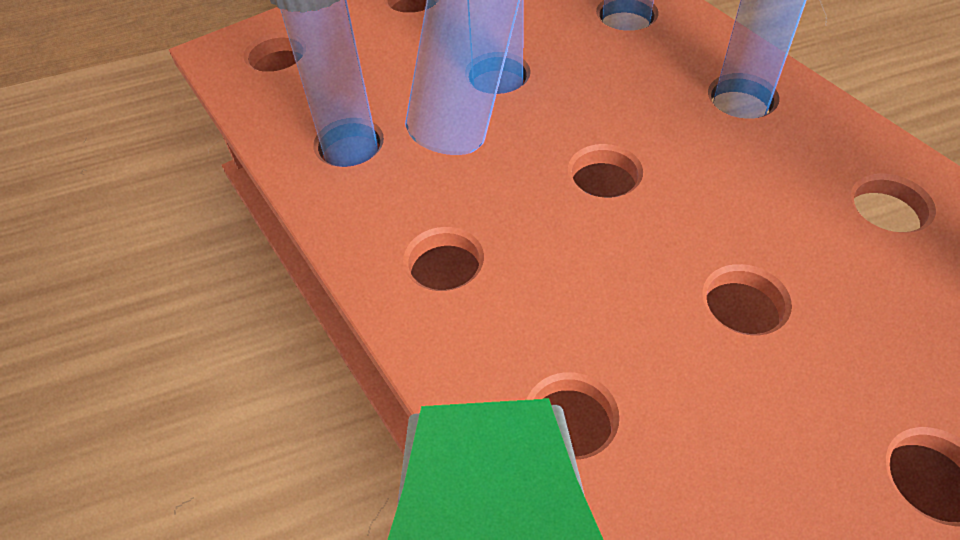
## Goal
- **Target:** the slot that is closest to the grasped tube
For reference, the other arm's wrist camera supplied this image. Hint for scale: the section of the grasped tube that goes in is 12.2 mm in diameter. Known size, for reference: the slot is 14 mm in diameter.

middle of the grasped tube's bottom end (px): (444, 135)
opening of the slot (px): (443, 257)
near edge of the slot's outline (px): (447, 286)
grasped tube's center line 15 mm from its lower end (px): (464, 41)
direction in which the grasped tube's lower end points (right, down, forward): [-0.22, 0.77, 0.60]
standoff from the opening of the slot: 36 mm
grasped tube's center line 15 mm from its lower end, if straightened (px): (434, 53)
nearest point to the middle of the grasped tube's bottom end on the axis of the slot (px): (424, 117)
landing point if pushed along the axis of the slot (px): (459, 274)
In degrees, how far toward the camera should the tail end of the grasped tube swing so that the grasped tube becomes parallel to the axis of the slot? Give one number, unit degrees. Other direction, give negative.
+13
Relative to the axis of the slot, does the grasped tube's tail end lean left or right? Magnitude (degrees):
right, 17°
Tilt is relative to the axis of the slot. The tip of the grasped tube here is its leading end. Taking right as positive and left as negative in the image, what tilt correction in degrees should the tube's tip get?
17°
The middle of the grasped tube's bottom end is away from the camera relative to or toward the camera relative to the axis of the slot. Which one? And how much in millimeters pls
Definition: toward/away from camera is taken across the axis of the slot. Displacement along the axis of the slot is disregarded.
toward, 5 mm
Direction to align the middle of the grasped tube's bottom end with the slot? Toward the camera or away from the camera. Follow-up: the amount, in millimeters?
away, 5 mm
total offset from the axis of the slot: 5 mm
